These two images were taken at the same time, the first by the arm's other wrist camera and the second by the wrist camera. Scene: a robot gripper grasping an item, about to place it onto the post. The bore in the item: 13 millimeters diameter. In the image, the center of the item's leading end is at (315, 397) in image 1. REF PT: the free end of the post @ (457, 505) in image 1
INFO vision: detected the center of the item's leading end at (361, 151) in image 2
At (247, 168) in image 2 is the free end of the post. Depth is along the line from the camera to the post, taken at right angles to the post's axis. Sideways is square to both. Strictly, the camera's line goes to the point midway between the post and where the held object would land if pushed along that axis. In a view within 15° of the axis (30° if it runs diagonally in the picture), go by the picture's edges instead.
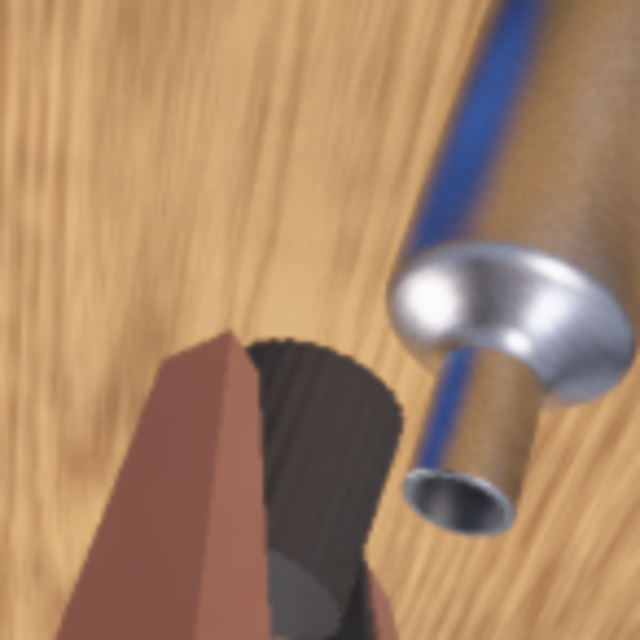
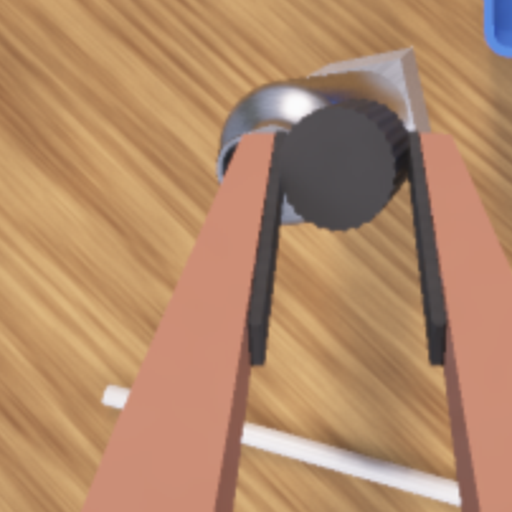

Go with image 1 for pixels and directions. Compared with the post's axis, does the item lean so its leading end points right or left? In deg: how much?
0 degrees
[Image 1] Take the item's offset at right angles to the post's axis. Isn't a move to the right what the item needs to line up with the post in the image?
Yes
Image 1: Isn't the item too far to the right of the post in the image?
No
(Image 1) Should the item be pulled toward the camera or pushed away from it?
pushed
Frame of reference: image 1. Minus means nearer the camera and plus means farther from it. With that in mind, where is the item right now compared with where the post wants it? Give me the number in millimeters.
-13.1 mm
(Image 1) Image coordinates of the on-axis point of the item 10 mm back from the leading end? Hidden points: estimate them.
(280, 489)
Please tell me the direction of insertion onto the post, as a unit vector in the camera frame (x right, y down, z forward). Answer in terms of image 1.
[0.33, -0.66, 0.68]
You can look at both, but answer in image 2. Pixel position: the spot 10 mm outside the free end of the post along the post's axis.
(226, 177)
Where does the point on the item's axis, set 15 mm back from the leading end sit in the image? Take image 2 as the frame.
(342, 164)
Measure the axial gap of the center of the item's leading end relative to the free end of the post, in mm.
2.1 mm
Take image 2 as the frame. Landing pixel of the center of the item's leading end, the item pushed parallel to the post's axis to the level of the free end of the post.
(364, 149)
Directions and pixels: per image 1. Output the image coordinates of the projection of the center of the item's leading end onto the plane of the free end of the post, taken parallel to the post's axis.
(322, 379)
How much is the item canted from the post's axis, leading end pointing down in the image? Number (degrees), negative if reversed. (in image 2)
0
